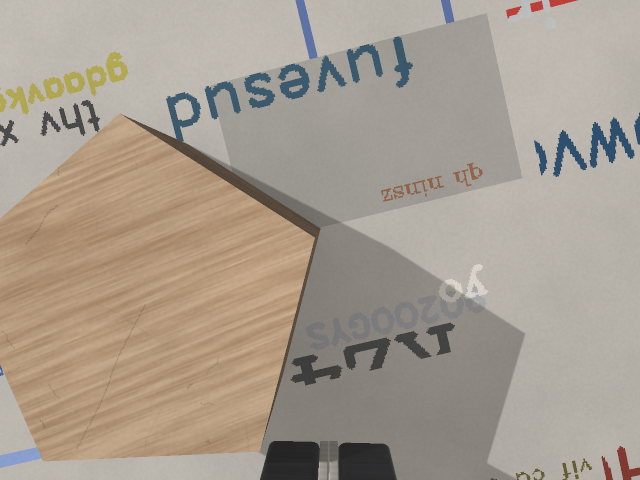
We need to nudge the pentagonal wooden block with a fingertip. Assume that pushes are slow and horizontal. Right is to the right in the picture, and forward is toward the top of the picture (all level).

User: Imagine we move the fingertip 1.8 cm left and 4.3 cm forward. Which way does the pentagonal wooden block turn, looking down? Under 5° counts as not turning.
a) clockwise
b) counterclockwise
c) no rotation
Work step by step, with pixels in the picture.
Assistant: The push goes from [328, 469] to [250, 284].
In the picture, it goes mostly up.
The center of mass is at [174, 288].
The push's line passes right of the center of mass.
Pushing up, right of the center of mass, turns it counterclockwise.
Answer: b
